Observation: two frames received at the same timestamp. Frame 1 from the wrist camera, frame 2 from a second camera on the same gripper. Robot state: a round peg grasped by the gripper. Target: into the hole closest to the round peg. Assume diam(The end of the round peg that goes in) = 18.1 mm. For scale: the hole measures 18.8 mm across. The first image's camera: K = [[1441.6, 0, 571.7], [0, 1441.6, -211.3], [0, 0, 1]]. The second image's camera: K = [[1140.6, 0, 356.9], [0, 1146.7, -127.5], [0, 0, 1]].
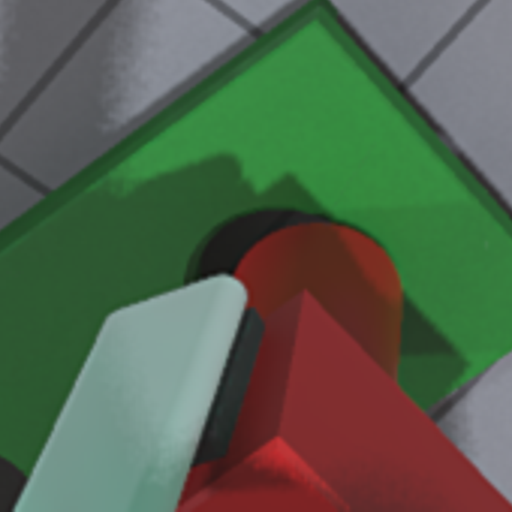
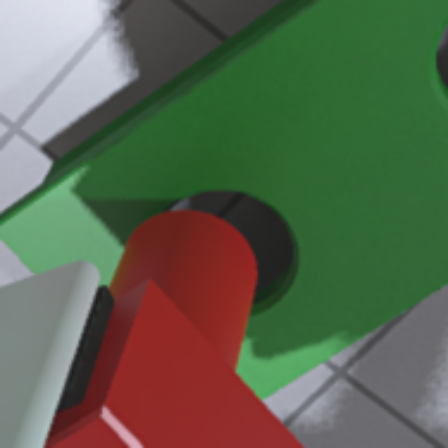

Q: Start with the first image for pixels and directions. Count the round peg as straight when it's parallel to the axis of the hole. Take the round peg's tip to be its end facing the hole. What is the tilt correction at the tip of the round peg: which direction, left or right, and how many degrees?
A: Right, 1.8°
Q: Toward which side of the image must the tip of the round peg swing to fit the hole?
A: Right
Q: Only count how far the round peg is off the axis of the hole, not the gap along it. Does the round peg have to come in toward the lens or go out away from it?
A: out
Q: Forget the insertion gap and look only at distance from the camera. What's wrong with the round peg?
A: Too close to the camera.
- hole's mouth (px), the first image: (280, 291)
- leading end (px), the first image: (316, 299)
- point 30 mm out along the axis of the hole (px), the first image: (226, 497)
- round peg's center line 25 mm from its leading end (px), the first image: (289, 465)
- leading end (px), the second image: (189, 268)
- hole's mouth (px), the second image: (223, 255)
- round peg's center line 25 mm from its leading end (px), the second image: (145, 409)
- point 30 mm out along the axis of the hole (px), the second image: (185, 421)
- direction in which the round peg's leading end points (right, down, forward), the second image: [0.06, -0.30, 0.95]
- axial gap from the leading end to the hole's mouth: 2.4 mm
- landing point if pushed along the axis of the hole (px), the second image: (192, 258)
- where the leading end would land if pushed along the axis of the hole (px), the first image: (319, 286)
